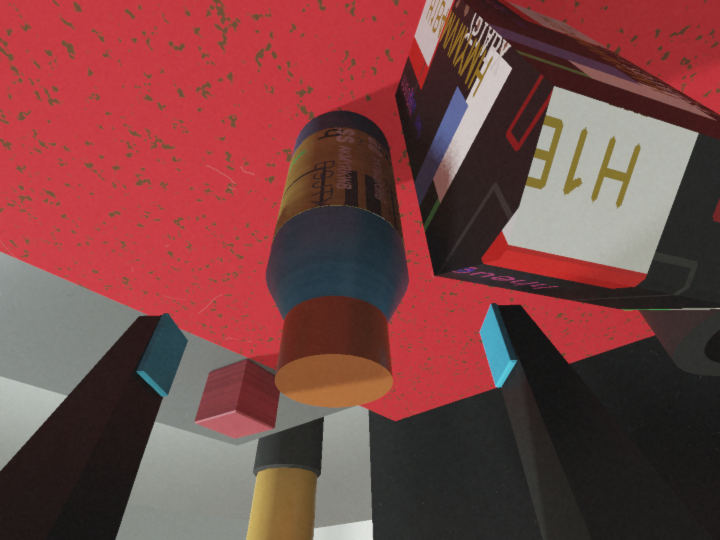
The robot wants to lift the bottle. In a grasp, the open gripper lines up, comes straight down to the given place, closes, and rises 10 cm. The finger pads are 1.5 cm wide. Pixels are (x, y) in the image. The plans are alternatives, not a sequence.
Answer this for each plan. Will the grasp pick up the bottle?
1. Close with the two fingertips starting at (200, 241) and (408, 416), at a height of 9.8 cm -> Yes.
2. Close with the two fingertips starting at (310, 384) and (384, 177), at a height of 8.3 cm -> Yes.
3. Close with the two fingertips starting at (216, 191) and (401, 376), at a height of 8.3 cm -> Yes.
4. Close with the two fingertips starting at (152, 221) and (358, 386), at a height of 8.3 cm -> No.
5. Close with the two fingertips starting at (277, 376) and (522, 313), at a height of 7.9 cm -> No.
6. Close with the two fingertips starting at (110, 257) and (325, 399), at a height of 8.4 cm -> No.
